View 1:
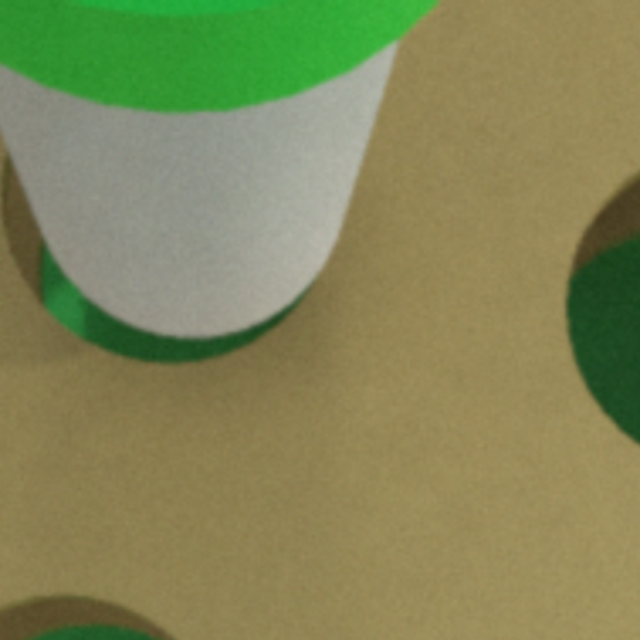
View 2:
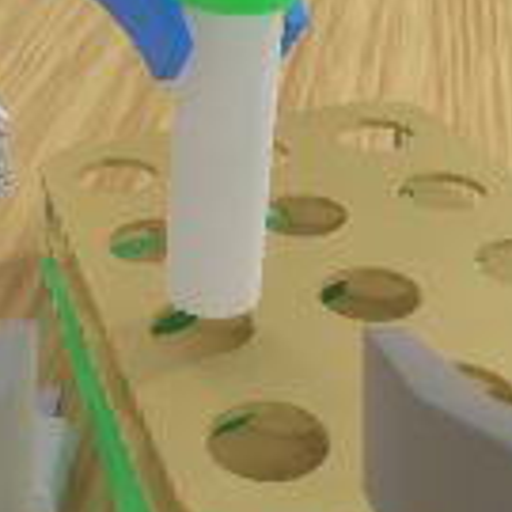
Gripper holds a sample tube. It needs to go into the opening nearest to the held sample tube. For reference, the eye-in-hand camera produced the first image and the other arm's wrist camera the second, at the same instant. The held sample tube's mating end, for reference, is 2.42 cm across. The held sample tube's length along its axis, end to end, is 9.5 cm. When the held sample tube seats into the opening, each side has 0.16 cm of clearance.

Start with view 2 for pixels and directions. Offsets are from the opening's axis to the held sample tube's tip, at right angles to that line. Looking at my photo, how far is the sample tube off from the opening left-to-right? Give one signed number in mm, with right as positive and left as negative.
+2.7 mm
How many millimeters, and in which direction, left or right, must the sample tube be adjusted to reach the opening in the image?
2.7 mm, left
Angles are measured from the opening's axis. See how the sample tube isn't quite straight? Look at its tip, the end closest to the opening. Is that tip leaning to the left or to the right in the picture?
Left
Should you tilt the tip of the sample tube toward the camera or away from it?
toward
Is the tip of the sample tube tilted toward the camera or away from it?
away
